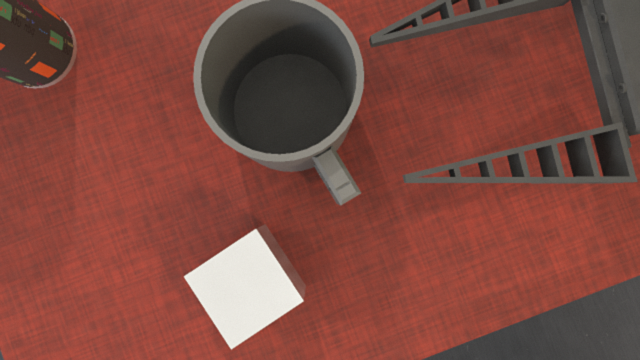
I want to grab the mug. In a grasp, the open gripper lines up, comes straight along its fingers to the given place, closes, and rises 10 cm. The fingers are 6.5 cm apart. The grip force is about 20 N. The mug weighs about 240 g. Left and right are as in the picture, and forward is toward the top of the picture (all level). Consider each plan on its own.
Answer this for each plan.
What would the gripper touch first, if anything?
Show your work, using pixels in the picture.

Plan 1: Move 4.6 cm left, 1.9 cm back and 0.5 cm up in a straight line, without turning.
Path of the gripper's tip: (387, 110) to (291, 147)
Height above the table: 9.0 cm to 9.5 cm
After 0.7 cm, a finger hits the mug at (357, 47).
Answer: The mug

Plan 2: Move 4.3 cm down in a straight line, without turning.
Path of the gripper's tip: (387, 110) to (377, 122)
Height above the table: 9.0 cm to 4.7 cm
Nothing is in the way.
Answer: Nothing

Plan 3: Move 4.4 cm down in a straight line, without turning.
Path of the gripper's tip: (387, 110) to (377, 123)
Height above the table: 9.0 cm to 4.6 cm
Nothing is in the way.
Answer: Nothing
